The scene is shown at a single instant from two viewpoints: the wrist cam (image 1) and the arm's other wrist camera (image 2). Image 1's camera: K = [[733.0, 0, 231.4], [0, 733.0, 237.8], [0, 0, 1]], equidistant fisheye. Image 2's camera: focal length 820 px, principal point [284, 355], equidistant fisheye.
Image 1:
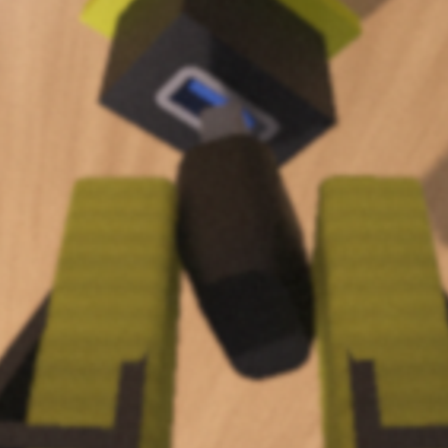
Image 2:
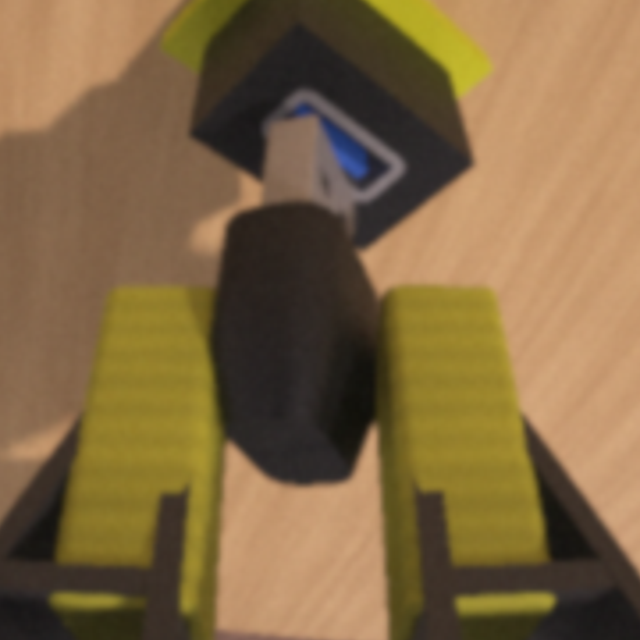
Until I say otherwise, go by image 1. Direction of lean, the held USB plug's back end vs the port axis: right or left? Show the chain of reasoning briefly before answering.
Tip at [236, 146]
20 mm back along its center line: [248, 256]
If it were straight, that would be at [234, 285]
The difference has a component of 12.5 px right
At about 10.37 px/mm, that's 12.5 / 10.37 = 1.2 mm
Its back end leans asin(1.2 / 20) = 3° that way, so its tip points left
Answer: right
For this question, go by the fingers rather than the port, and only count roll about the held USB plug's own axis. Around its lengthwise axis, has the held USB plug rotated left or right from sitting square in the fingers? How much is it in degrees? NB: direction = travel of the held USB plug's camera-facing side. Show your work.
Across its tip, its midline runs from [218, 152] to [254, 140]
Square in the fingers, that would run from [216, 147] to [255, 145]
So it's rolled about 19° left
Answer: left, 19°
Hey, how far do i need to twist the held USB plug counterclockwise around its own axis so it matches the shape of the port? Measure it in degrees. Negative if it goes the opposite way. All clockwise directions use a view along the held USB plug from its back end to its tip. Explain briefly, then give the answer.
Across its tip, its midline runs from [218, 152] to [254, 140]
Matched to the port, that would run from [223, 159] to [248, 133]
So it's rolled about 30° clockwise
Answer: 30
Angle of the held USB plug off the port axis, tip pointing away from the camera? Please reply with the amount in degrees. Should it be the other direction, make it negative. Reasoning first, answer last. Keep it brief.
If it were straight, the held USB plug would be seen about 43° from end-on
It's seen about 31° from end-on
Its back end leans 43 - 31 = 12° toward the camera, so its tip points away from the camera
Answer: 12
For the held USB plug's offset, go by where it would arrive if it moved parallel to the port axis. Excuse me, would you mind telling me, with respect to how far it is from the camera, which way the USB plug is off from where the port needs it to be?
Too far from the camera
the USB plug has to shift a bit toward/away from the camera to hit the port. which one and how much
toward, 1.5 mm
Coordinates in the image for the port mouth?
[218, 112]
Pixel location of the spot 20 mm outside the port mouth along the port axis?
[213, 241]
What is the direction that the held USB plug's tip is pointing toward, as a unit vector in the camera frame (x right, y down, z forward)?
[-0.05, -0.62, 0.78]
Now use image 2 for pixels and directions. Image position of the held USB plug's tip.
[314, 160]
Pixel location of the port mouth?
[334, 148]
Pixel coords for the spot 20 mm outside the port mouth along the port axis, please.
[342, 290]
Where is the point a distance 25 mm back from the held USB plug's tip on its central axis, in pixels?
[295, 400]
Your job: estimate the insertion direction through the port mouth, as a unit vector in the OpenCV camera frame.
[0.01, -0.76, 0.65]
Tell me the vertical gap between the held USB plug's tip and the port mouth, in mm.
4.3 mm
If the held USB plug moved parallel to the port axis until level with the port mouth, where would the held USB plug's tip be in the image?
[313, 135]
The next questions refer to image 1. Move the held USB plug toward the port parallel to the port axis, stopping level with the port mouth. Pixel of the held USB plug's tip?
[236, 122]
